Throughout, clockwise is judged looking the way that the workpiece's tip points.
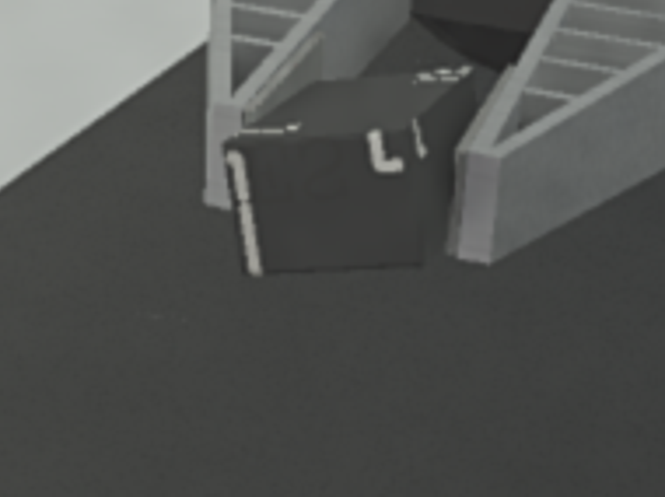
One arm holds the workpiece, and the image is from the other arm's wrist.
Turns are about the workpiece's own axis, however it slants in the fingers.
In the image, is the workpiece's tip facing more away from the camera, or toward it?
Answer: Toward
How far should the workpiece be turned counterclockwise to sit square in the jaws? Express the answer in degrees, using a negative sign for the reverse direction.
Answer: 16
